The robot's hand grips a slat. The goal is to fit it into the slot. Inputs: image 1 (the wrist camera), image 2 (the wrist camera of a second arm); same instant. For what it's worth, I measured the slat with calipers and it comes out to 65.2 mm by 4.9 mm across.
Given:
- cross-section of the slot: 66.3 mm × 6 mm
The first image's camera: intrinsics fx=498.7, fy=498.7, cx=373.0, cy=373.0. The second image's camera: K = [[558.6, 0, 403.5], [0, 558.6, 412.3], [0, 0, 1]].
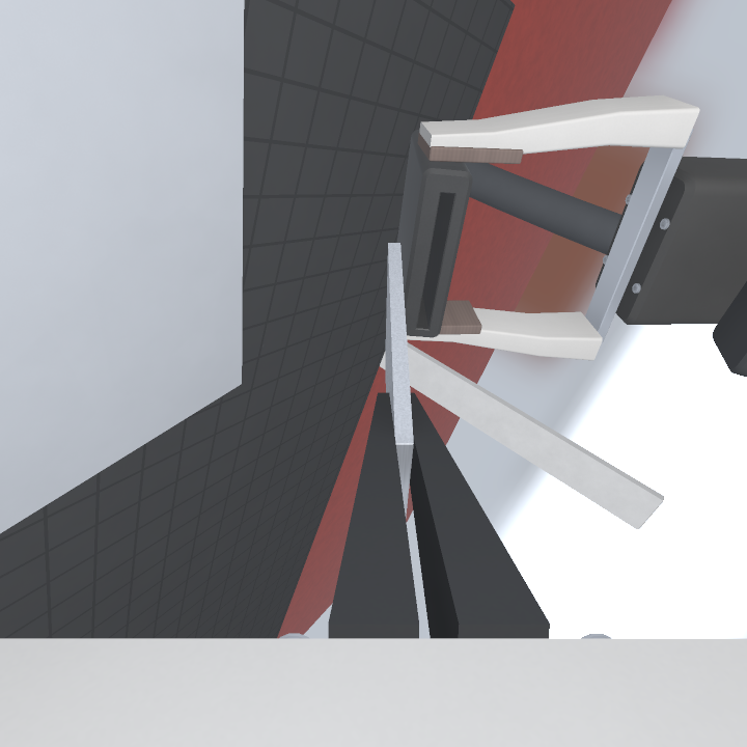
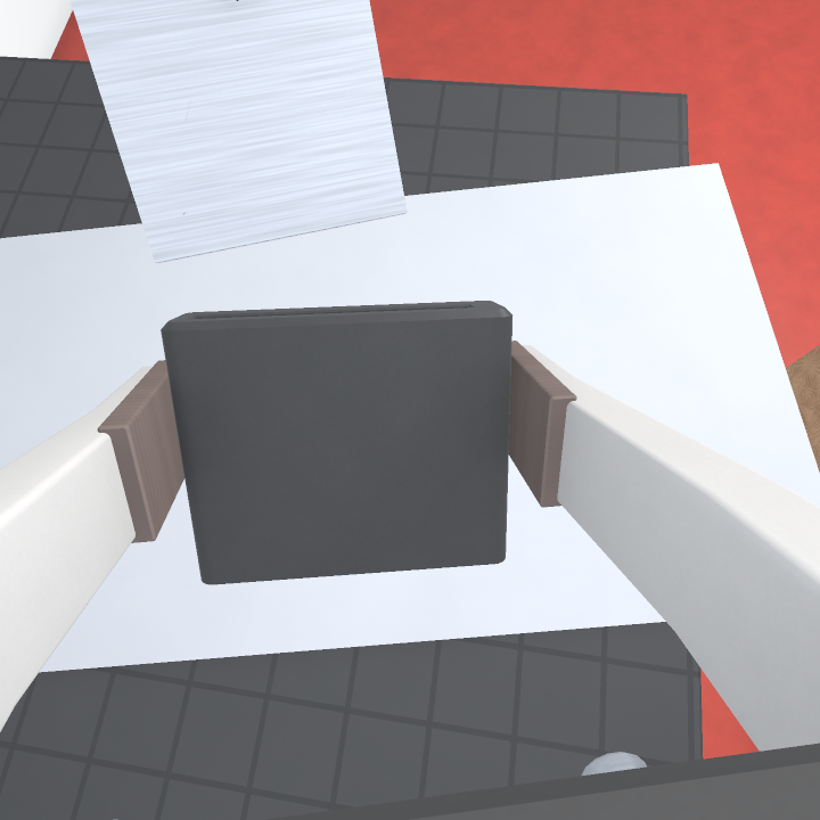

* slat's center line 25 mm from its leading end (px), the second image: (258, 133)

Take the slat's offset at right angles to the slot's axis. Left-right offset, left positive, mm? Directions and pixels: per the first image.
21.0 mm

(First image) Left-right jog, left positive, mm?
-21.0 mm
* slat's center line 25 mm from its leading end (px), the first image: (393, 347)
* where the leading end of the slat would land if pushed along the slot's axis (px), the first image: (390, 288)
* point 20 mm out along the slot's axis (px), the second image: (328, 223)
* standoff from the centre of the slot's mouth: 17.2 mm

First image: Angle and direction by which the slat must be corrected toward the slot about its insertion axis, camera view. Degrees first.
6° clockwise

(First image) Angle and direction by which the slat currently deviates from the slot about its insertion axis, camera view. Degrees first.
6° counterclockwise

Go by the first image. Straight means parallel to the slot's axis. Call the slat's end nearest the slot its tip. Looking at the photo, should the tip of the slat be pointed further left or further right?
It should be pointed further left.

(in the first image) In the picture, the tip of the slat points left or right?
right
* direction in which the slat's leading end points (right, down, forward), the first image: [0.00, -0.74, 0.68]
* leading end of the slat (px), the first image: (392, 307)
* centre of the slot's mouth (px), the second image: (333, 311)
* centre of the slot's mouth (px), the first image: (434, 267)
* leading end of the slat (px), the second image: (284, 237)
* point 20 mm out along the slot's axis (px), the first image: (439, 289)
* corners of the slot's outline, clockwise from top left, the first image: (440, 193), (455, 194), (428, 329), (416, 328)

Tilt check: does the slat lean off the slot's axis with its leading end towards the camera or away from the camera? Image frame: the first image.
towards
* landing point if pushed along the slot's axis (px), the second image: (290, 304)

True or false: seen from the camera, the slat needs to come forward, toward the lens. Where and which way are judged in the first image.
True
